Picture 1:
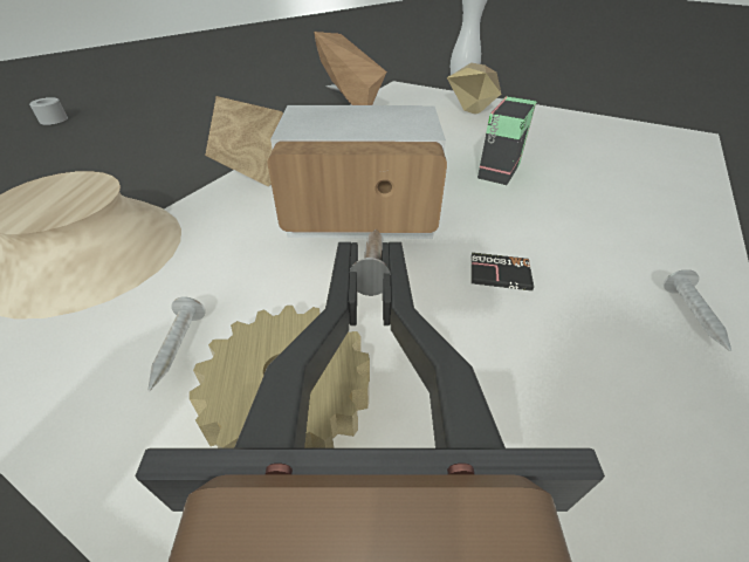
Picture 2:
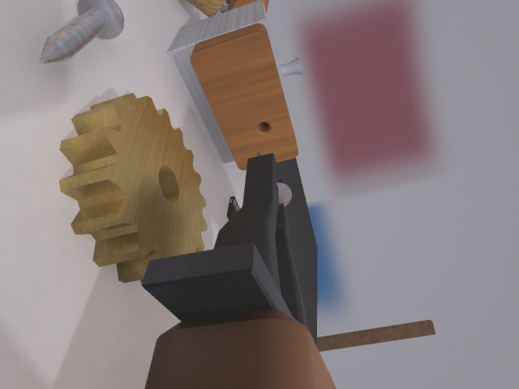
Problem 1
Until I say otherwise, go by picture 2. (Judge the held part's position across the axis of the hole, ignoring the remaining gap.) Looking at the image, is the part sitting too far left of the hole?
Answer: Yes
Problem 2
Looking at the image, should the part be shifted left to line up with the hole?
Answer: No
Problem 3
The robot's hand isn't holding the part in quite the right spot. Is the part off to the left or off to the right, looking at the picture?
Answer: It's off to the left.
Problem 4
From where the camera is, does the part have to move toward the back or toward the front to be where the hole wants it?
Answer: back
